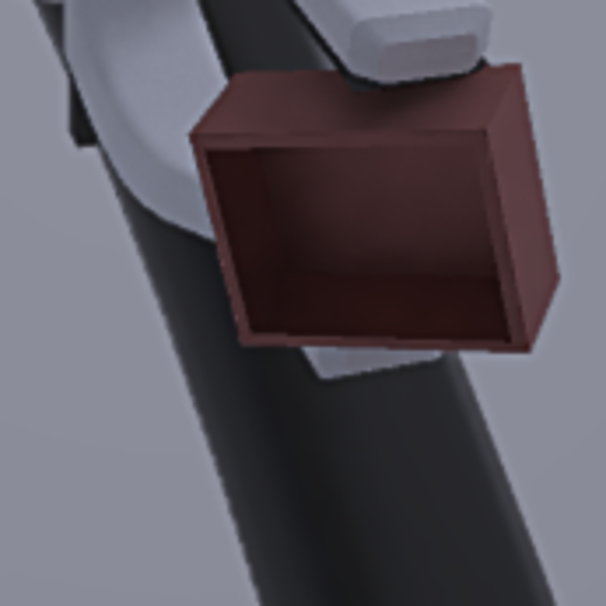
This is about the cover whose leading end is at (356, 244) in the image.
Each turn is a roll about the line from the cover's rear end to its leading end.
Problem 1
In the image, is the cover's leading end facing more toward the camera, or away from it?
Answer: Toward
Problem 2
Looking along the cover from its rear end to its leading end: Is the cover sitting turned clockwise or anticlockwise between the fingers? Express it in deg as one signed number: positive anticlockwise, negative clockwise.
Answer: -17
